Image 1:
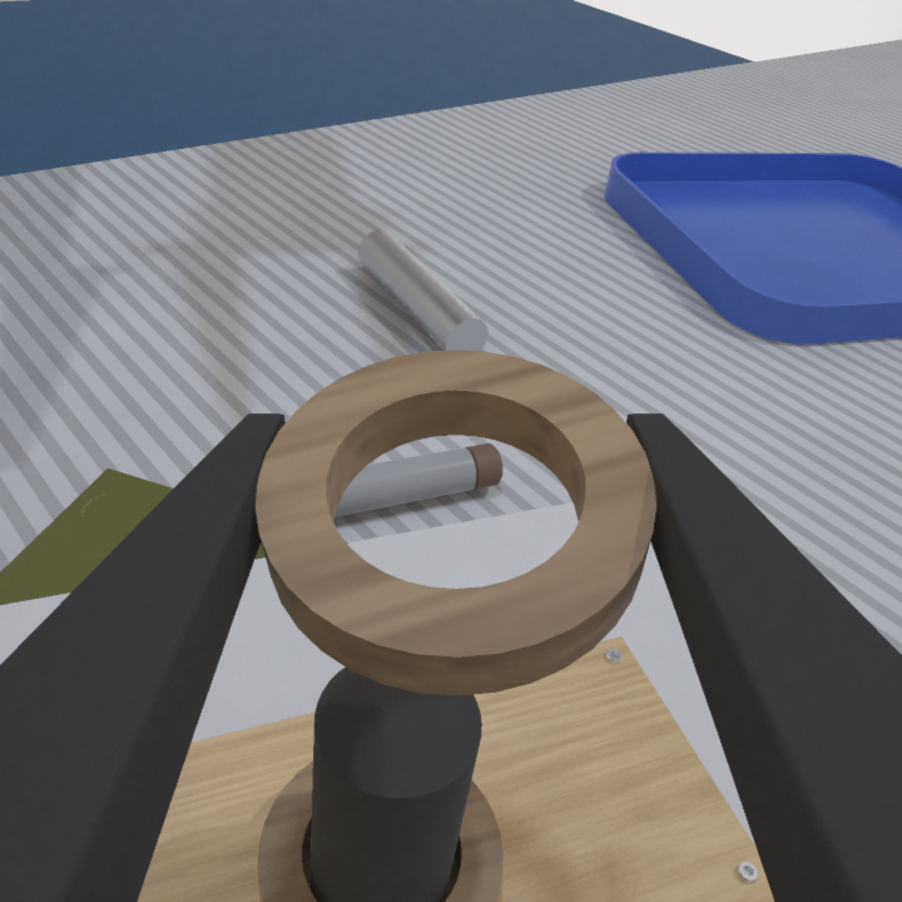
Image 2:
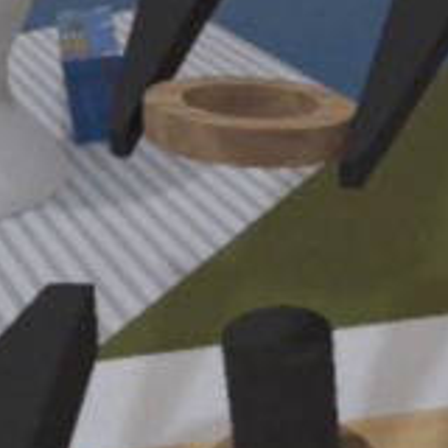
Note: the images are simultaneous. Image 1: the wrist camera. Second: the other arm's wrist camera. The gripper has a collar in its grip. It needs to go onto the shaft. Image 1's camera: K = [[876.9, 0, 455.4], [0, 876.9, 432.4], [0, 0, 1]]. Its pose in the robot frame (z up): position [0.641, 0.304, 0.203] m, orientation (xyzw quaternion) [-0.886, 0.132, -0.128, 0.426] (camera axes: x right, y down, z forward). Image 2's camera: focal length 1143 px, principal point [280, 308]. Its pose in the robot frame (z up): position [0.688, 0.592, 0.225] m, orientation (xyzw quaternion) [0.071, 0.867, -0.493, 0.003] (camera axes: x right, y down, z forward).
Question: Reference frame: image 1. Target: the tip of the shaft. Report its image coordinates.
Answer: [398, 719]
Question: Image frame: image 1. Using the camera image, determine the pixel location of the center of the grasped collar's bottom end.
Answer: [455, 523]
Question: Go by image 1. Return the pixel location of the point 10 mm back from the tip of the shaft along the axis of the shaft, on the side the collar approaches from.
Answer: [404, 678]
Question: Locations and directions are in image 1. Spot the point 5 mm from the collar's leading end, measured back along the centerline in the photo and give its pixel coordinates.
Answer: [455, 495]
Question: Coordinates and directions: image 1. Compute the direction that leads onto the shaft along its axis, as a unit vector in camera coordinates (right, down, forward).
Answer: [-0.11, 0.79, 0.60]
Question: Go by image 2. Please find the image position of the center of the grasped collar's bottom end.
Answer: [249, 137]
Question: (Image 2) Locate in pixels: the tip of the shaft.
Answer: [276, 335]
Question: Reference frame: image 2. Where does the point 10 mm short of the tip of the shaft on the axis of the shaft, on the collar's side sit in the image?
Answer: [273, 296]
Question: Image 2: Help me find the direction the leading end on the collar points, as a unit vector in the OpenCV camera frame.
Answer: [-0.07, 0.91, 0.41]
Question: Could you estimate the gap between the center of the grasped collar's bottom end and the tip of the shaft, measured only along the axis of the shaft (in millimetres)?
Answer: 45.5
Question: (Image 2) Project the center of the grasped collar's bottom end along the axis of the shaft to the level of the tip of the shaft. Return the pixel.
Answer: [266, 323]
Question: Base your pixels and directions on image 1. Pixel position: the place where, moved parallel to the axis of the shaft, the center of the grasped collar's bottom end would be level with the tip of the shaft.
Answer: [420, 748]
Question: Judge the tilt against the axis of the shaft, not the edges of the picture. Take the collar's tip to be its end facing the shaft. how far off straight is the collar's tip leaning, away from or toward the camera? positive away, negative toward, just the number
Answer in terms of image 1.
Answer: +9°
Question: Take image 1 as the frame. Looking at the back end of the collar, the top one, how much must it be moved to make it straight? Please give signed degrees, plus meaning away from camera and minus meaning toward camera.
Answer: +9°
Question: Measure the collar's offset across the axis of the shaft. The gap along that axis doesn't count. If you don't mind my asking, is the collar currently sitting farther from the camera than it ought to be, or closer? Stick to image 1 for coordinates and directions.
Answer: closer
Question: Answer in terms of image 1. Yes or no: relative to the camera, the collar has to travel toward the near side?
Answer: No
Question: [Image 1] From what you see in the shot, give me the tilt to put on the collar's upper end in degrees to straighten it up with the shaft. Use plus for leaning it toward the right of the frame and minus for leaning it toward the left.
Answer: 6°
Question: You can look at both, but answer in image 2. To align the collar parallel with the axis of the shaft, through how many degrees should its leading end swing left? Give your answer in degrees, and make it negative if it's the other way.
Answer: -9
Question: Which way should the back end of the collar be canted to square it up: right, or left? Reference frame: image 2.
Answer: It should be canted left.
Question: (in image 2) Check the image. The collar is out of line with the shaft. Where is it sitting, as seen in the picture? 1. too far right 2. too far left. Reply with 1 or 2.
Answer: 2
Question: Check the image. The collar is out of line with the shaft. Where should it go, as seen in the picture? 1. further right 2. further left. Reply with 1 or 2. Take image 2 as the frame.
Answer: 1
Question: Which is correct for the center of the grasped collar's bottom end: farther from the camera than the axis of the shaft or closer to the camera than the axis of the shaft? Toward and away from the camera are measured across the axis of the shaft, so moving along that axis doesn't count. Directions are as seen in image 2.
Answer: farther
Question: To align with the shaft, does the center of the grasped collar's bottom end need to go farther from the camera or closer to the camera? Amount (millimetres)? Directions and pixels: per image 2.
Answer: 5.4 mm closer
